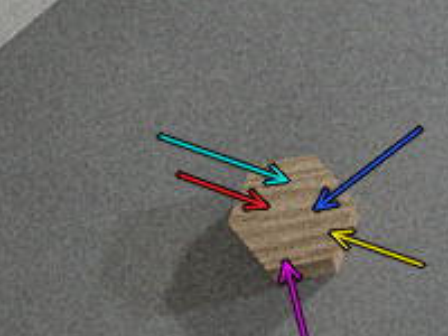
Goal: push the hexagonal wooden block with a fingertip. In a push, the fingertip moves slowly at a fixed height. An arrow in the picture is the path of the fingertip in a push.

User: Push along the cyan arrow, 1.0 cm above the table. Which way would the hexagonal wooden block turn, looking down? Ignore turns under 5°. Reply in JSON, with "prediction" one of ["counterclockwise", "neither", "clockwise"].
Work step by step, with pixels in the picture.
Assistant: The push goes from (160, 136) to (286, 180).
In the picture, it goes mostly right.
The center of mass is at (295, 219).
The push's line passes above the center of mass.
Pushing right, above the center of mass, turns it clockwise.
Answer: {"prediction": "clockwise"}
